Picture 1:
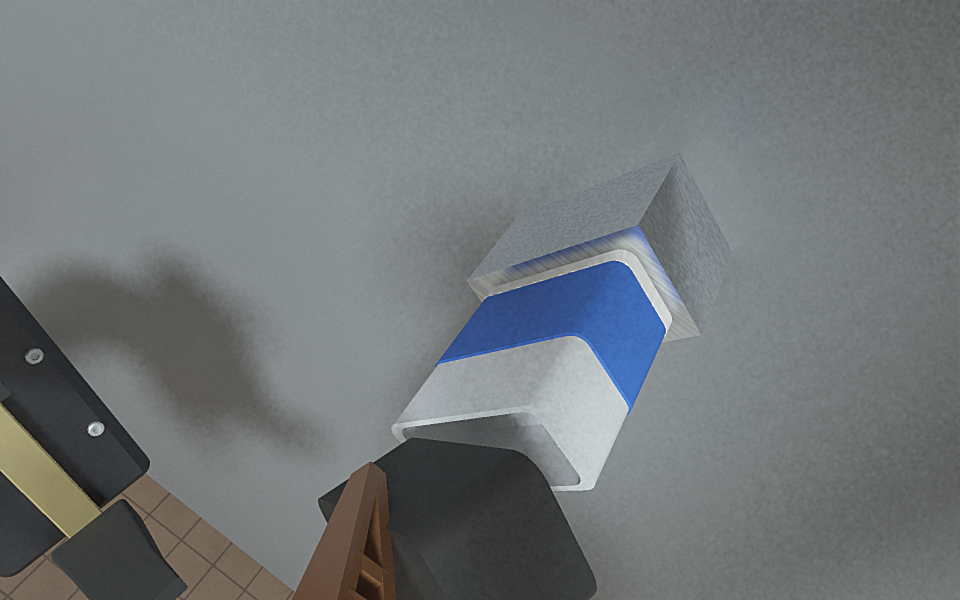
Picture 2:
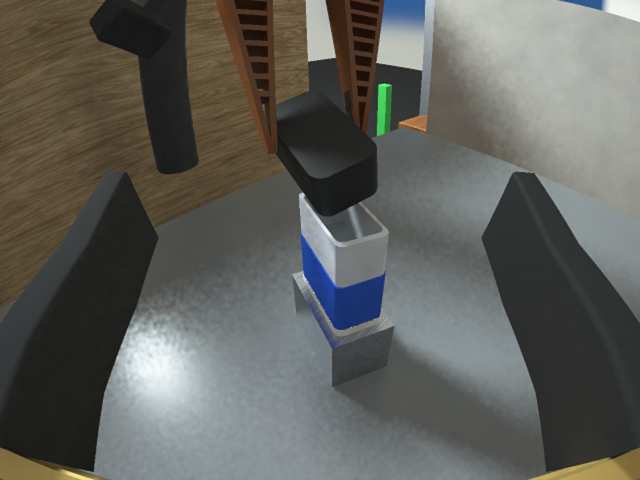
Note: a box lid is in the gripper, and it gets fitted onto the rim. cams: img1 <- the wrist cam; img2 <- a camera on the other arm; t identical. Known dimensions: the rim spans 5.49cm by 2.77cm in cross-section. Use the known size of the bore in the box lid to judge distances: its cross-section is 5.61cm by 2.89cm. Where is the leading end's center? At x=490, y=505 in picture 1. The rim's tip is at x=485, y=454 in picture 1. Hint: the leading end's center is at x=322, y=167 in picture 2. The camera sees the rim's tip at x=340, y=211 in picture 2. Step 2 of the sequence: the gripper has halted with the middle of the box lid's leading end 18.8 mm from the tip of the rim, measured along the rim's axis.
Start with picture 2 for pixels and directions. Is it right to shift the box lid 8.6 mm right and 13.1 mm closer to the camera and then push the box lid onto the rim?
Not yet. Tilt the box lid's back end 5 degrees right and 22 degrees farther from the camera, pivoting on its leading end. Turn it 5 degrees clockwise, as seen from its back end. Then make that move, and slide it straight on.

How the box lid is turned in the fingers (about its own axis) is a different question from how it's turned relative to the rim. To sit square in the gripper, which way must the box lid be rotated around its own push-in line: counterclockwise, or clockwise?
It must be rotated clockwise, by 11 degrees.

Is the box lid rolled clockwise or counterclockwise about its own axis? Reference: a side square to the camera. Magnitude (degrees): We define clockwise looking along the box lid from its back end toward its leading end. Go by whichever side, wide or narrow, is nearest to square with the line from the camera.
counterclockwise, 22 degrees
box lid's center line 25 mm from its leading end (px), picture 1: x=397, y=577
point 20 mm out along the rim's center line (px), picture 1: x=446, y=518
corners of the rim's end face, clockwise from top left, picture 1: x=385, y=425, x=540, y=403, x=601, y=489, x=442, y=494
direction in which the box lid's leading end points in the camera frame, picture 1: [0.76, -0.44, 0.48]
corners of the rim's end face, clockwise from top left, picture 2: x=296, y=193, x=342, y=183, x=392, y=233, x=337, y=248
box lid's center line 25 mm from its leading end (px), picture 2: x=316, y=130
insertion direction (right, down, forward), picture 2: [0.03, 0.81, 0.59]
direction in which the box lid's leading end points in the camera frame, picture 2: [0.13, 0.53, 0.84]
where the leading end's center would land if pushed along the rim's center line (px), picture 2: x=323, y=199
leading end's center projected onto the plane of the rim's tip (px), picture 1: x=525, y=443
